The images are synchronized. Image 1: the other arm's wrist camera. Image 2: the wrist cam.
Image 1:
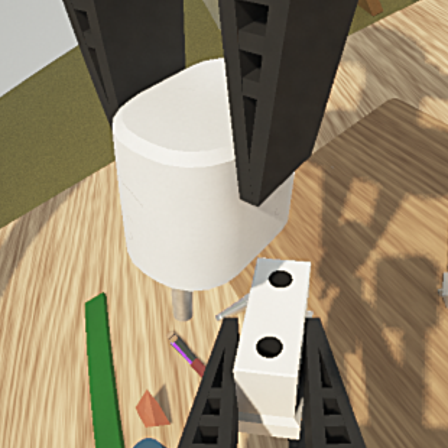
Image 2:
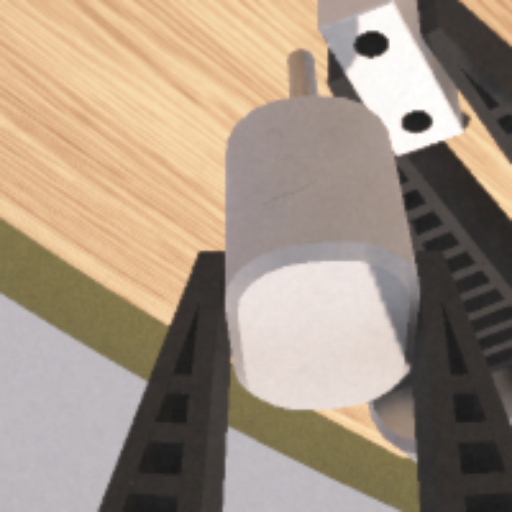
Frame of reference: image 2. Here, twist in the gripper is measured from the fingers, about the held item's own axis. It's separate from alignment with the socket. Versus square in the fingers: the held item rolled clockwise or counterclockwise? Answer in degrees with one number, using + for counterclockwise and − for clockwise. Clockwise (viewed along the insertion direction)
+1
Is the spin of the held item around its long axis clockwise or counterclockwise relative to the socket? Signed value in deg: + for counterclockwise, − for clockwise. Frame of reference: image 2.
-25
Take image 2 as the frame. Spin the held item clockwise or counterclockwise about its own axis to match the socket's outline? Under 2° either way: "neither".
counterclockwise
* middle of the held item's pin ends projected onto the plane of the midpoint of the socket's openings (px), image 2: (302, 100)
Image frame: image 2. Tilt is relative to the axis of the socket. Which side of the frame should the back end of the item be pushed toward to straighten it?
Left
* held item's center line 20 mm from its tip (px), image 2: (309, 187)
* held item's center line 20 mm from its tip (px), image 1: (210, 224)
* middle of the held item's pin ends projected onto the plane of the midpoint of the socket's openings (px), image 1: (210, 291)
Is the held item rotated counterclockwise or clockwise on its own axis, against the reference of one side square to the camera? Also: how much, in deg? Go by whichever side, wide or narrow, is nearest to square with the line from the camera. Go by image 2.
3° clockwise
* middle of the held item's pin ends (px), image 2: (302, 103)
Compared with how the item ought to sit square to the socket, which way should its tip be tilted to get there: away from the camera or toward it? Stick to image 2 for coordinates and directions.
Toward it
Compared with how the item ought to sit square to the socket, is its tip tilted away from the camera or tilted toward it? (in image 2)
Away from the camera
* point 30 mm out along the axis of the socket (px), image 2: (407, 223)
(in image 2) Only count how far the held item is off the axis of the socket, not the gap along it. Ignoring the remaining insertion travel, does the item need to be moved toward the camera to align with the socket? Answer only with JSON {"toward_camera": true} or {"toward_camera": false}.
{"toward_camera": true}
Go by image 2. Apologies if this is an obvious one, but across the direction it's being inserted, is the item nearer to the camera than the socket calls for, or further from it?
further
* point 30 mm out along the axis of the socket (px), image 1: (275, 209)
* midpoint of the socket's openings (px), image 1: (275, 311)
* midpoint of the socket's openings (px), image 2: (395, 84)
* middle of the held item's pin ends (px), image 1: (210, 289)
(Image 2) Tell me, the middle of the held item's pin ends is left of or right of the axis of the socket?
left
